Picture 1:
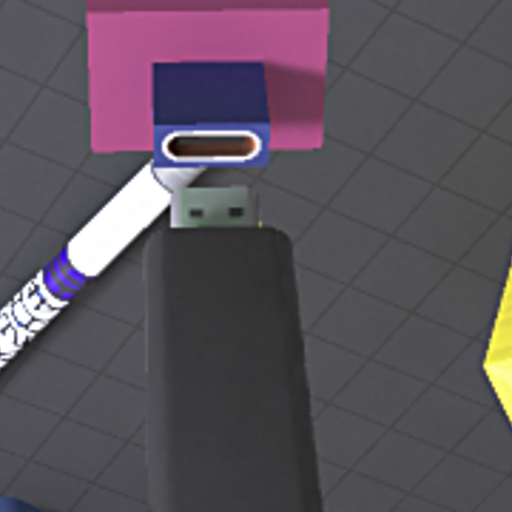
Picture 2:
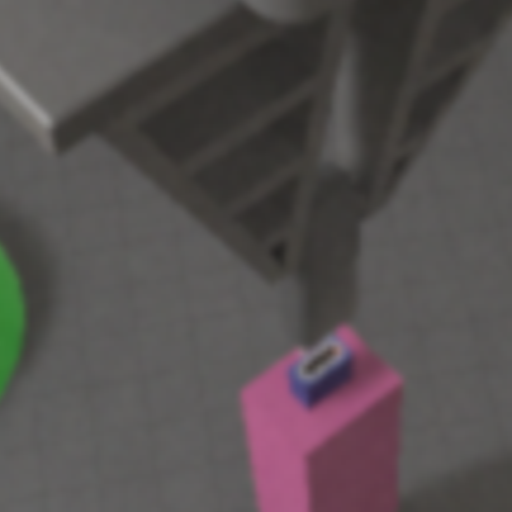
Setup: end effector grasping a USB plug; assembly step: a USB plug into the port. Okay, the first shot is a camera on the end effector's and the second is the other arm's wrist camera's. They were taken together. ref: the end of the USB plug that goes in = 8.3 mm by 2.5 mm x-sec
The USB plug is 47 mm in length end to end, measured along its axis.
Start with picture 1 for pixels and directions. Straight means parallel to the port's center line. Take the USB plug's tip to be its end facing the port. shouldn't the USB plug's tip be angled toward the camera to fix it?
no
